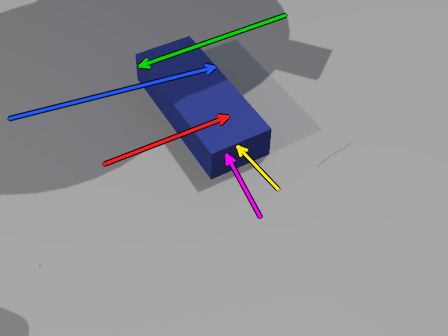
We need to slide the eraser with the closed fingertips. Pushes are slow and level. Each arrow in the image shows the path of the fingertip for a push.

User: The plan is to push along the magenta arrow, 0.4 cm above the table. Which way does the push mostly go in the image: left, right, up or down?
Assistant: up

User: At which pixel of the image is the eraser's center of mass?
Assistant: (199, 102)

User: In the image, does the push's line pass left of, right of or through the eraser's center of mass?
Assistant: Through it

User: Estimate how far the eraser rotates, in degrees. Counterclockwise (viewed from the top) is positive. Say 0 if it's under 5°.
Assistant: 0
